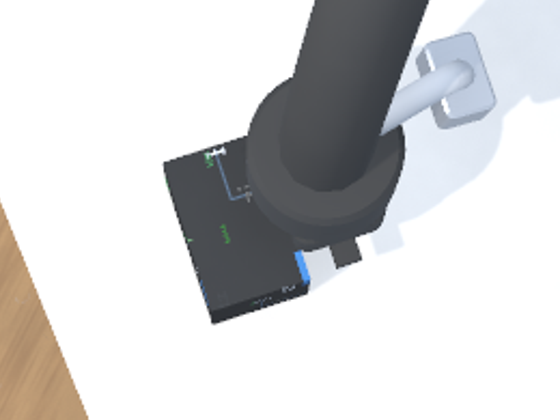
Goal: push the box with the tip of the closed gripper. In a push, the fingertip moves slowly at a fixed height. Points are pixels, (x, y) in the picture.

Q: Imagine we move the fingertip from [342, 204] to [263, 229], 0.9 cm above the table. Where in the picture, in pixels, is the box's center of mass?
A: [236, 229]

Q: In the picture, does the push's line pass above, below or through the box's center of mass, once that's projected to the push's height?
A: Through it

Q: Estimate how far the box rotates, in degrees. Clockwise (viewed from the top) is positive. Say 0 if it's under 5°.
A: 0
